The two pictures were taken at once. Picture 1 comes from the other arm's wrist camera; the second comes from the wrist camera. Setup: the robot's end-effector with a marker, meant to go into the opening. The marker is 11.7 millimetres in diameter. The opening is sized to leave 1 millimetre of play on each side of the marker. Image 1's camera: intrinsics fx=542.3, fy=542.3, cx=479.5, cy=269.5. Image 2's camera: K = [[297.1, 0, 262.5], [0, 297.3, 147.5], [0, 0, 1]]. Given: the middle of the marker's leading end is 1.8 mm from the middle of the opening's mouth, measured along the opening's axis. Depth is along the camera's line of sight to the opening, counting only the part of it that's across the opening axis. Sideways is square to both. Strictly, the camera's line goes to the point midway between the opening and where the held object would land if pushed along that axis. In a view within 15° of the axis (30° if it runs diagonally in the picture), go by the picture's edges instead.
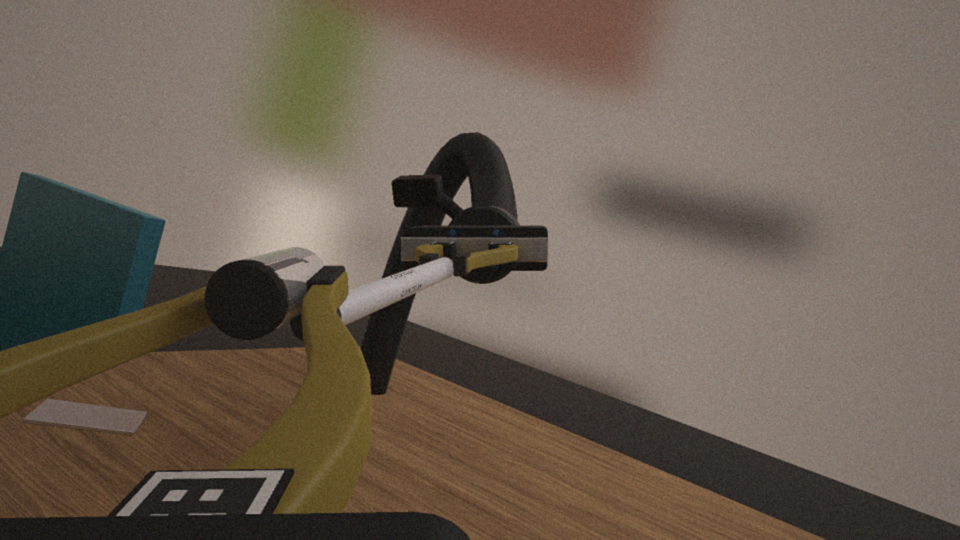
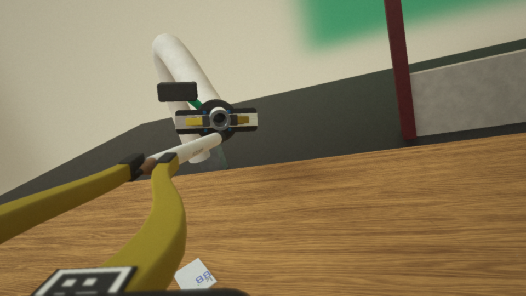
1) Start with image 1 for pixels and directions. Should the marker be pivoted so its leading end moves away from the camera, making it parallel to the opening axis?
No
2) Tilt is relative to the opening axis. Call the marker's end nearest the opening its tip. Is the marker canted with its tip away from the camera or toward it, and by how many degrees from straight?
Tip away from the camera, 18°
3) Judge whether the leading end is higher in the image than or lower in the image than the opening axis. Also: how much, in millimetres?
Lower, 14 mm
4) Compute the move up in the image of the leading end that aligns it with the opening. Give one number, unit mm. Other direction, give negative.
14
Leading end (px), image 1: (302, 325)
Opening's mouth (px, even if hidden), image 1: (296, 278)
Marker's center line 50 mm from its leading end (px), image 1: (377, 295)
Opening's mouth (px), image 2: (220, 120)
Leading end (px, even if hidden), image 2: (220, 136)
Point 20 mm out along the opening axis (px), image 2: (221, 122)
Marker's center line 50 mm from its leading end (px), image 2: (201, 145)
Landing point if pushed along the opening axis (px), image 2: (220, 136)
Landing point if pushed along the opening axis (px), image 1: (301, 326)
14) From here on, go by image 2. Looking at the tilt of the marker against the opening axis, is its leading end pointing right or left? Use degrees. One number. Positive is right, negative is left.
20
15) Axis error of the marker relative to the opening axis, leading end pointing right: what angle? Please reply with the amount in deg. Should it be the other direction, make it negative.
20
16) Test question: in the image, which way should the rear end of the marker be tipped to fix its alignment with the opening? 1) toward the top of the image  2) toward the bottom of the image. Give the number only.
2
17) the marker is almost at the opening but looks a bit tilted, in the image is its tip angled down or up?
its tip is angled down.
